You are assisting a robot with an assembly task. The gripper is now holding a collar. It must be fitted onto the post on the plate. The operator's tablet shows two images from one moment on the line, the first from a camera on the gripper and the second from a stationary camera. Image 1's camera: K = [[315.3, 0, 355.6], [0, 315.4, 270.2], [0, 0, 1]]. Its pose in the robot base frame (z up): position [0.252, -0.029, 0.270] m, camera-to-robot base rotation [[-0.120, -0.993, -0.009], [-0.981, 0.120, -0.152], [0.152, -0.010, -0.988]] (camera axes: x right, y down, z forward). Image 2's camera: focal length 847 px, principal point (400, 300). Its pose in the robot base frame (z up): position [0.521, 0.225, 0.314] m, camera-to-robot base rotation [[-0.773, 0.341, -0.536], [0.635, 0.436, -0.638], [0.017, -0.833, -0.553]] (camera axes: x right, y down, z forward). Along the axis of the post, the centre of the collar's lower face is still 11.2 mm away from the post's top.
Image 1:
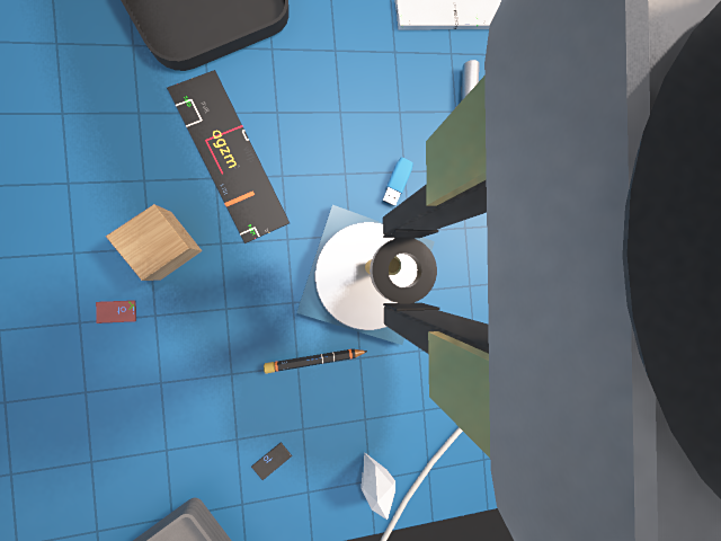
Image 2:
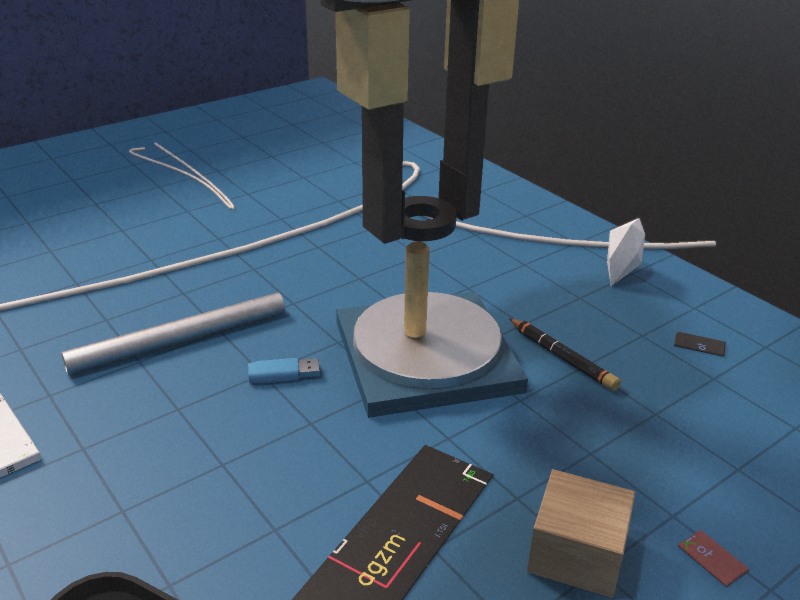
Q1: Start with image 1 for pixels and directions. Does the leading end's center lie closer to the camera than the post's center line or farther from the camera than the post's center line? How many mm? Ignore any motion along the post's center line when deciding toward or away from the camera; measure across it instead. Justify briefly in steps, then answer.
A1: Image 1: leading end at (401, 270), post at (392, 265)
Image 2: leading end at (421, 224), post at (417, 245)
Let g be the gap along the axis, d the offset away from image 1's camera, and s the offset downward in image 1
s ≈ 3.7 mm
In image 1 it looks 4.9 mm out along the axis: 0.26 g + 0.96 d - 0.03 s = 4.9
In image 2 it looks 11.7 mm out along the axis: 0.87 g + 0.39 d + 0.31 s = 11.7
Solving: g = 11.1 mm, d = 2.2 mm
=> Farther, 2.2 mm

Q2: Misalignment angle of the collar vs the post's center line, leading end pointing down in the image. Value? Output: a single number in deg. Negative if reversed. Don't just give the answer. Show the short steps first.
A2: Leading end at (401, 270)
10 mm back along its center line: (406, 270)
If it were straight, that would be at (406, 270)
The difference has a component of 0.1 px up in the image
At about 1.78 px/mm, that's 0.1 / 1.78 = 0.1 mm
Its rear end leans asin(0.1 / 10) = 1° that way, so its leading end points down in the image
=> 1

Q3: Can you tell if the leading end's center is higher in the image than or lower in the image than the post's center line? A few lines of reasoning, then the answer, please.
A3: Leading end at (401, 270), post at (392, 265)
Gap along the axis ≈ 11.2 mm
Pushed straight on, it lands at (395, 270)
Its miss has a component of 5.9 px down in the image
Scale that way ≈ 1.6 px/mm
Offset = 5.9 / 1.6 = 3.7 mm
=> Lower
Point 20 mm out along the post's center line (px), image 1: (401, 264)
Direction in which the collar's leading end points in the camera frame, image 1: [-0.15, 0.02, 0.99]
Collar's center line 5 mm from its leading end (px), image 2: (421, 216)
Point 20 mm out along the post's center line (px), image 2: (418, 213)
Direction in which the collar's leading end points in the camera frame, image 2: [-0.01, 0.83, 0.56]
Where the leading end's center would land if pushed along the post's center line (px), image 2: (420, 242)
